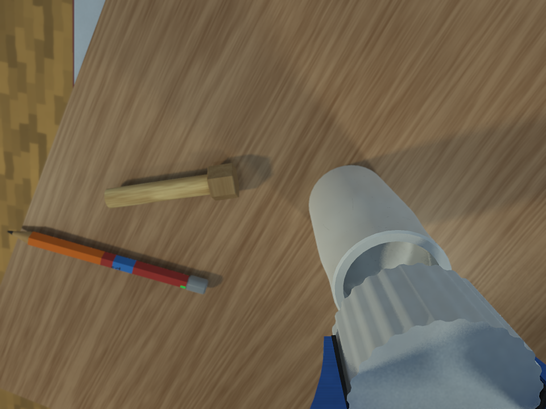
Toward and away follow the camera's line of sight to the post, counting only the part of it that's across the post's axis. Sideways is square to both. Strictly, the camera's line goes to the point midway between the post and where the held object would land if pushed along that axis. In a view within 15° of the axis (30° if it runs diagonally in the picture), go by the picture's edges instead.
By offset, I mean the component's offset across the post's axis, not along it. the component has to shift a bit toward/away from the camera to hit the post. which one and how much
toward, 6 mm
